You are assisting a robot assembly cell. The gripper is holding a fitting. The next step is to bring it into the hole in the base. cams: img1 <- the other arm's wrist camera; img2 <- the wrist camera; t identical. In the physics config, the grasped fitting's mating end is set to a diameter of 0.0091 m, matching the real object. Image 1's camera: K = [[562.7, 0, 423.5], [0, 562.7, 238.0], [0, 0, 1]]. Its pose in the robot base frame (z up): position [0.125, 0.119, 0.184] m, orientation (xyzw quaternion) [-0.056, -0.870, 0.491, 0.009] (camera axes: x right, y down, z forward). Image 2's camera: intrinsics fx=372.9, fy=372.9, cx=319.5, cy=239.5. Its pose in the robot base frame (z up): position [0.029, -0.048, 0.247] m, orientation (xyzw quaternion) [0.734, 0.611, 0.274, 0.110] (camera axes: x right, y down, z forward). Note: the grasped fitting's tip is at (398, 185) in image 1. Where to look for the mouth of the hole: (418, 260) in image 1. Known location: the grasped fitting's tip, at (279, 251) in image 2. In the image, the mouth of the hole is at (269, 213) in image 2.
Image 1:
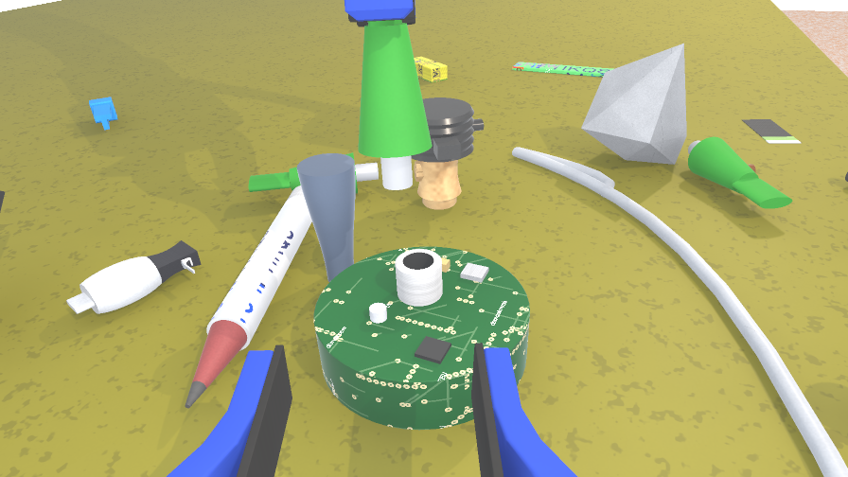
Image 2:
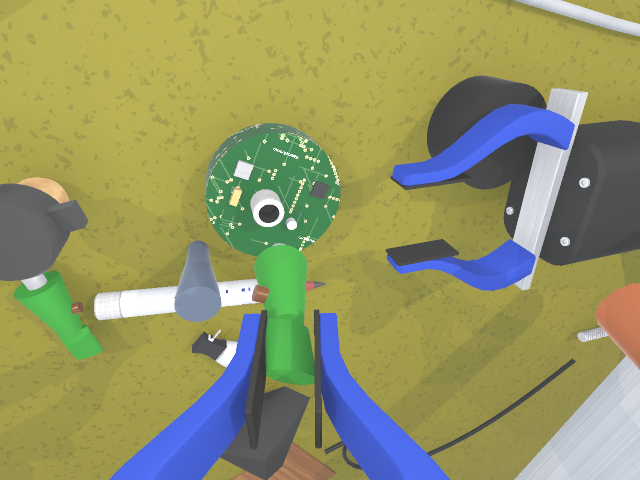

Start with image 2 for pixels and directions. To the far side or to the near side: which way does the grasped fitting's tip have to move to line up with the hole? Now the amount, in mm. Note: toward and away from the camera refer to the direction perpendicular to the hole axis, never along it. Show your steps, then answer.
Image 2: tip at (279, 251), hole at (269, 213)
Image 1: tip at (398, 185), hole at (418, 260)
Let g be the gap along the axis, d the offset away from image 2's camera, and s the offset to the right in image 2
s ≈ -1.3 mm
In image 2 it looks 17.1 mm out along the axis: 0.46 g + 0.89 d + 0.01 s = 17.1
In image 1 it looks 23.3 mm out along the axis: 0.83 g - 0.1 d - 0.54 s = 23.3
Solving: g = 27.8 mm, d = 4.9 mm
Answer: near side, 4.9 mm
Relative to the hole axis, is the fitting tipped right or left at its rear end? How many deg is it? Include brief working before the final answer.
Tip at (279, 251)
50 mm back along its center line: (287, 334)
If it were straight, that would be at (306, 330)
The difference has a component of 18.6 px left
At about 3.05 px/mm, that's 18.6 / 3.05 = 6.1 mm
Its rear end leans asin(6.1 / 50) = 7° that way, so its tip points right
Answer: left, 7°
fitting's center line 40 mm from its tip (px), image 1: (387, 48)
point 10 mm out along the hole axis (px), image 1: (417, 234)
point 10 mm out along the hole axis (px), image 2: (272, 223)
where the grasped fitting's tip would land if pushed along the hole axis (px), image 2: (269, 222)
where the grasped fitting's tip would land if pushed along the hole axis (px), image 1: (403, 260)
